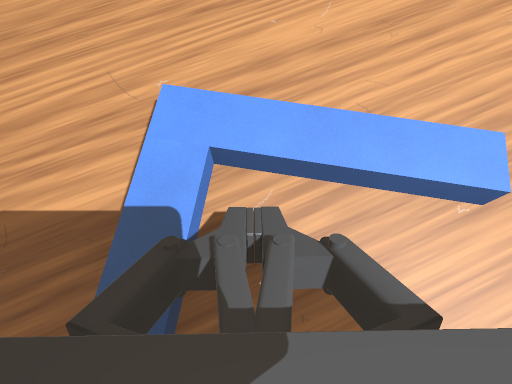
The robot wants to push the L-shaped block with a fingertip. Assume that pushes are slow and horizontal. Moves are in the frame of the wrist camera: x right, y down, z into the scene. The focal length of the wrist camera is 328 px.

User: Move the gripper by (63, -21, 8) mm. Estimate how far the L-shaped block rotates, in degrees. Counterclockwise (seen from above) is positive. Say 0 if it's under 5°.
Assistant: 9

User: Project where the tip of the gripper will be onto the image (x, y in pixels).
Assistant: (428, 160)

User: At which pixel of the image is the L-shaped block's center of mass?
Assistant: (266, 178)

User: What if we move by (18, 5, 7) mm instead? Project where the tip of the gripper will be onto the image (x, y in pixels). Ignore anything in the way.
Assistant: (305, 234)

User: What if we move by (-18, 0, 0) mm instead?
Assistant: (200, 220)
